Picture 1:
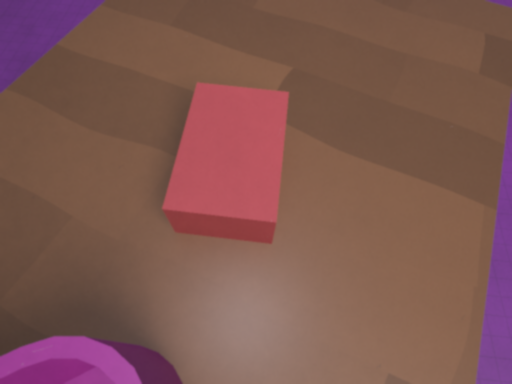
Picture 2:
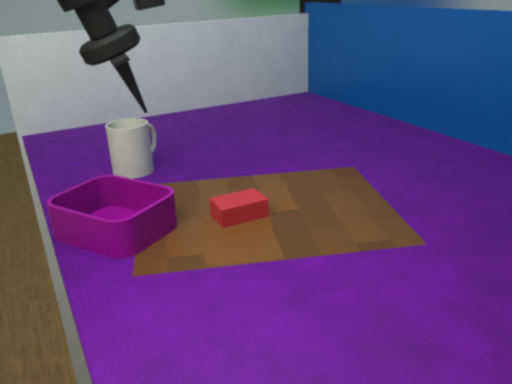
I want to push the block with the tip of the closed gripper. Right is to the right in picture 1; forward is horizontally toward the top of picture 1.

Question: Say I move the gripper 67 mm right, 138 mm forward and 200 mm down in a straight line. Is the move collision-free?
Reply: No.
